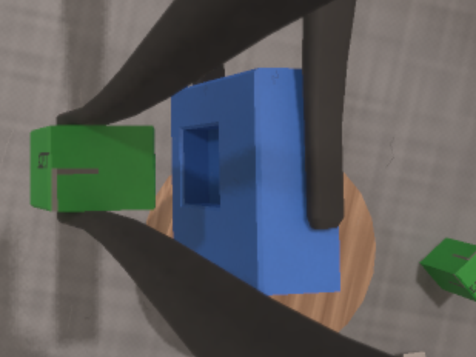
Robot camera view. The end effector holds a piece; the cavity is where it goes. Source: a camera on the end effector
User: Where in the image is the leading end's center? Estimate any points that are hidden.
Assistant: x=140, y=167

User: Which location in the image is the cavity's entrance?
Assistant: x=198, y=166

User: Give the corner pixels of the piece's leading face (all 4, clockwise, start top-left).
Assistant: x=127, y=133, x=154, y=129, x=155, y=206, x=128, y=202

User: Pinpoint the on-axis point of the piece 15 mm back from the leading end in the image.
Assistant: x=66, y=168

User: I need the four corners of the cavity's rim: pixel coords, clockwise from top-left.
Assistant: x=180, y=129, x=217, y=125, x=218, y=208, x=181, y=203

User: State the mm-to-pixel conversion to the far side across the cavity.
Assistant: 2.2

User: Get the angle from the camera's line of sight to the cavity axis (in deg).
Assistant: 63

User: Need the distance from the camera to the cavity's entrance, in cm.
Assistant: 14.6 cm

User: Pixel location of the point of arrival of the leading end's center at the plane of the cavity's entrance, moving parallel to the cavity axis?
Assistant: x=217, y=167

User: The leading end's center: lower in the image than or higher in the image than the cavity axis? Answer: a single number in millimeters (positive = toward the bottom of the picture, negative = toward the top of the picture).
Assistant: +0.1

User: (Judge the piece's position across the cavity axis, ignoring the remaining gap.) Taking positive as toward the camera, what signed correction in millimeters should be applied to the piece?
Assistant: -8.1 mm

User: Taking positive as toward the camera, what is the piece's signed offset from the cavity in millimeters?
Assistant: +8.1 mm
